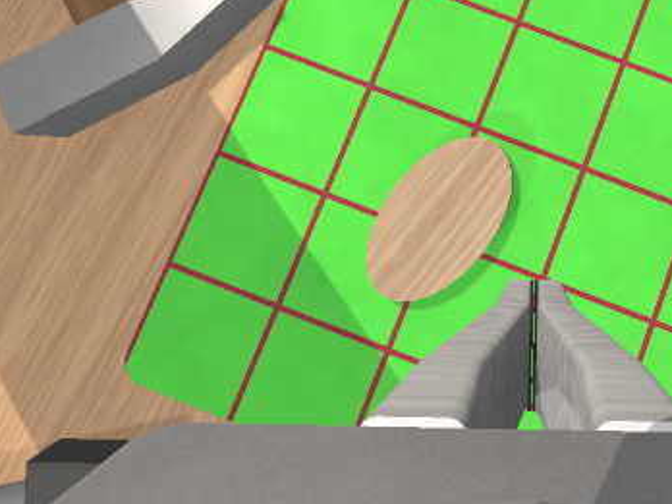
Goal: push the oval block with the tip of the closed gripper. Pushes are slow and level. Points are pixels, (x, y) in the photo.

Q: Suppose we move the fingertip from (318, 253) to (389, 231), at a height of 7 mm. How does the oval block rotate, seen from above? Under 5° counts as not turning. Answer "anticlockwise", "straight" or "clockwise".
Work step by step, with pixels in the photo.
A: In the photo, it goes mostly right.
The center of mass is at (442, 216).
The push's line passes through the center of mass.
Pushing right, through the center of mass, slides it with almost no turn.
Answer: straight
